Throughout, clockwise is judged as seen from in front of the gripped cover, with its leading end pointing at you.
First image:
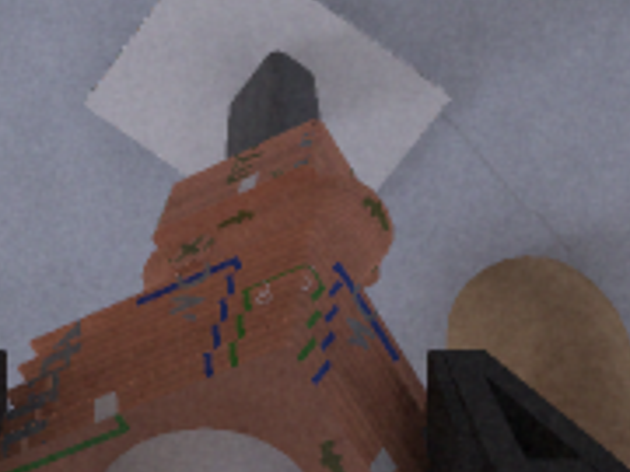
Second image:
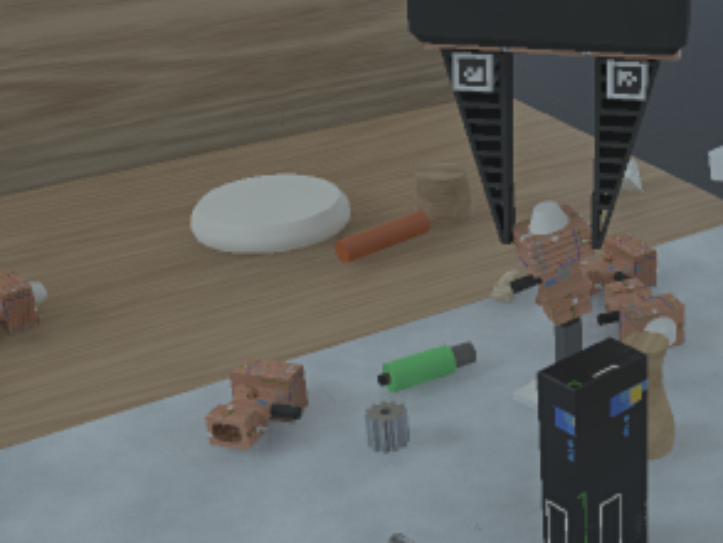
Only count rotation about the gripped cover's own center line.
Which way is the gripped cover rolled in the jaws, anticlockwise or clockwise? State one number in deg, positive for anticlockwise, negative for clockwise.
-31
